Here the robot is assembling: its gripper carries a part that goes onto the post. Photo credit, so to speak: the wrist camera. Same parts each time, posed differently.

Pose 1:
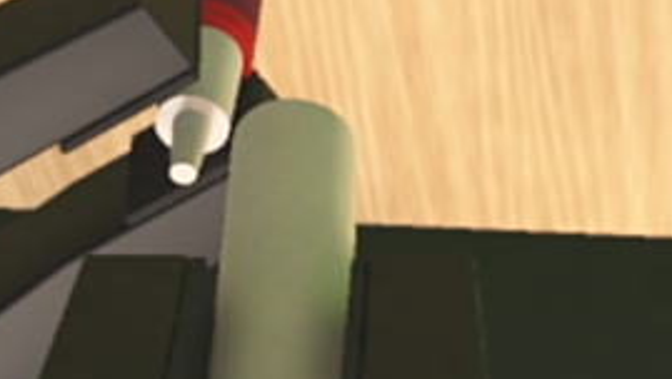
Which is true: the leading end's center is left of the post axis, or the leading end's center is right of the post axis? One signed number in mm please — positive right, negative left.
11
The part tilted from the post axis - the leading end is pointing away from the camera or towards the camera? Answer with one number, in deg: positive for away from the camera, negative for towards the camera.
-1
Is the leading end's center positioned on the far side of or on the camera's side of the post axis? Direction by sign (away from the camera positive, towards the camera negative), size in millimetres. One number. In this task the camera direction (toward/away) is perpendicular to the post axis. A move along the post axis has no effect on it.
-8
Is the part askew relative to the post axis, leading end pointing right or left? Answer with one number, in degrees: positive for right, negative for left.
-2

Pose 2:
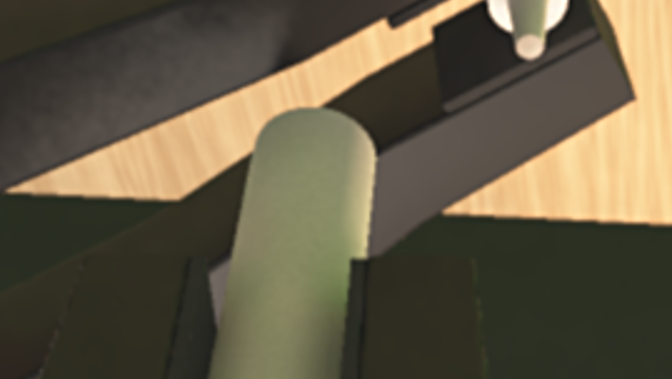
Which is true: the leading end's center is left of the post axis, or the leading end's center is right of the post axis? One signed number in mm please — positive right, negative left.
-22
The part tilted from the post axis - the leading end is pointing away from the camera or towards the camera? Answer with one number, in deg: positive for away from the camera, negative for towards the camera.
0
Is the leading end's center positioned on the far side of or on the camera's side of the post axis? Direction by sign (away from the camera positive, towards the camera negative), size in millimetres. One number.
14
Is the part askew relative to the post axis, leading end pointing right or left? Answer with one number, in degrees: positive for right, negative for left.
1

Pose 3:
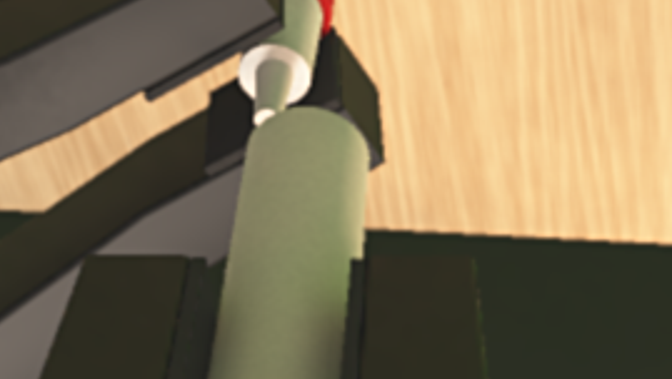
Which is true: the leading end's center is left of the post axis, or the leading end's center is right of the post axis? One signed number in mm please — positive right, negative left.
5
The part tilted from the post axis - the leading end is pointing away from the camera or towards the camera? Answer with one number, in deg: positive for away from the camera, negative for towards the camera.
0
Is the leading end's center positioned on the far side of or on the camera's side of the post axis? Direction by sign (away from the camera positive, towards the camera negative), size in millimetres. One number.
-2
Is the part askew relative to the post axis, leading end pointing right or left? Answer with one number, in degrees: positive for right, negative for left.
0

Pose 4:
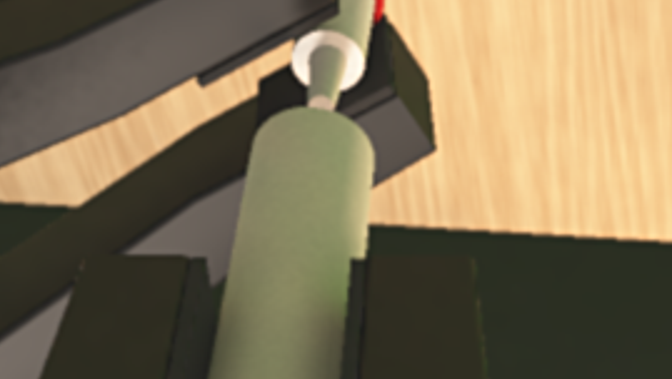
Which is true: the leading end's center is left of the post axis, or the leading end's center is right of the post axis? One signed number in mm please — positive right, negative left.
0
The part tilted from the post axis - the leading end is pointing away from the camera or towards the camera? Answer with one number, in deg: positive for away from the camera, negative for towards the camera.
0
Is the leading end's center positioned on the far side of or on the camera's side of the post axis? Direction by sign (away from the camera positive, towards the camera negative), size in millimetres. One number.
0
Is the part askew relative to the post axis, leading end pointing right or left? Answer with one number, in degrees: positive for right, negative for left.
0
